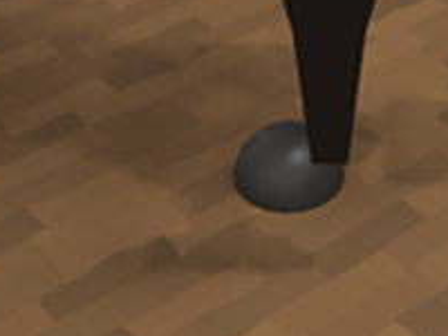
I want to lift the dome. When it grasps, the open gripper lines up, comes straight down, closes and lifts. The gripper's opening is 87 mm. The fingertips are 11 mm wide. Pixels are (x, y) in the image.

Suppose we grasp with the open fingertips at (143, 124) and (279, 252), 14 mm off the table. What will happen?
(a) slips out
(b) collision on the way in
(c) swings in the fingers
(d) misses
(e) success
d
